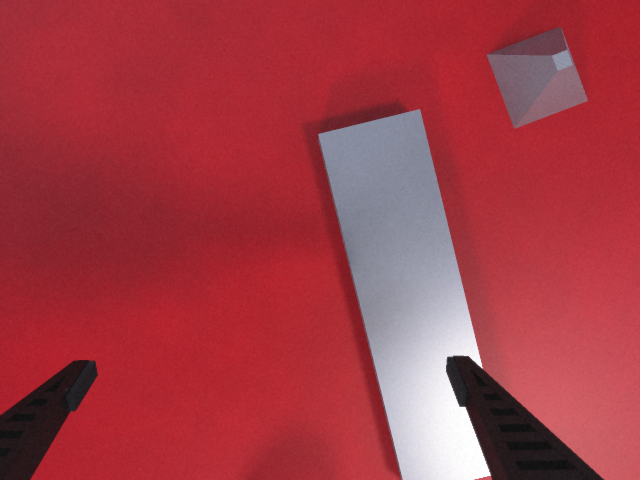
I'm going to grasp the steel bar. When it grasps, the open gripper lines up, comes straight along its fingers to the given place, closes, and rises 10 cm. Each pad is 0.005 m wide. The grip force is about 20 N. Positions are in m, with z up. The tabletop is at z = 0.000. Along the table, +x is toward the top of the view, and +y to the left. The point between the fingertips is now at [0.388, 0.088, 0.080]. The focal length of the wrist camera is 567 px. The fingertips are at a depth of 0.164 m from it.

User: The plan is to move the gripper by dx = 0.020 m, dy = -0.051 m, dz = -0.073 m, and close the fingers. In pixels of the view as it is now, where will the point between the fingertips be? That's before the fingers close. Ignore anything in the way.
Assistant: [406, 276]

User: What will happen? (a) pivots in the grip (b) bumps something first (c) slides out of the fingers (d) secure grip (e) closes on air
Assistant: d

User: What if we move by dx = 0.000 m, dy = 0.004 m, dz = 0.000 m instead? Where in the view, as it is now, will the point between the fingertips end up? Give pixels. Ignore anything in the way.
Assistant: [259, 365]

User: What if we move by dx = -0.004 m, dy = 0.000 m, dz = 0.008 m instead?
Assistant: [269, 386]

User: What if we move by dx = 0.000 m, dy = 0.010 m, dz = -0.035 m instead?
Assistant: [251, 341]

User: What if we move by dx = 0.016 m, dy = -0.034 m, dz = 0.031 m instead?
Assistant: [404, 330]
